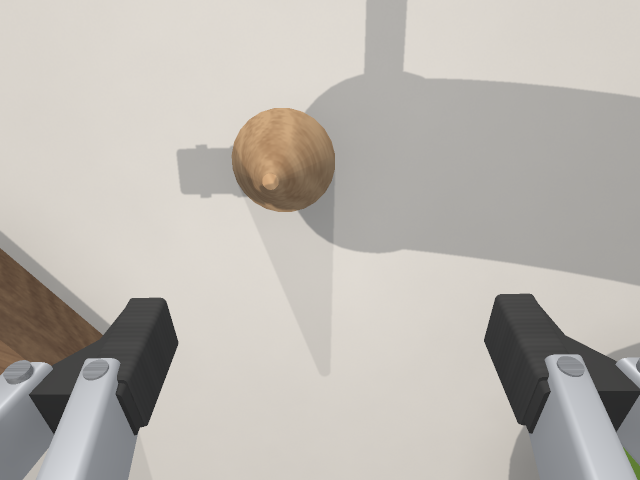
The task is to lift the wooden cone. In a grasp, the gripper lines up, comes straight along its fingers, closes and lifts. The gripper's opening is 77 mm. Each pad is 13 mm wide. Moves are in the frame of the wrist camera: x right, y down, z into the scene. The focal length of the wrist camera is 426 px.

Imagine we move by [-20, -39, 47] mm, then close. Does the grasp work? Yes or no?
Yes

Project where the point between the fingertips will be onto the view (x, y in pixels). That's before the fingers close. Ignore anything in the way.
[270, 184]

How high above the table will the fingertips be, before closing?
28 mm

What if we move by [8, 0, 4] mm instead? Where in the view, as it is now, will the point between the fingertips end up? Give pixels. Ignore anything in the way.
[361, 317]

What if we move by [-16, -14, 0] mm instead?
[265, 261]
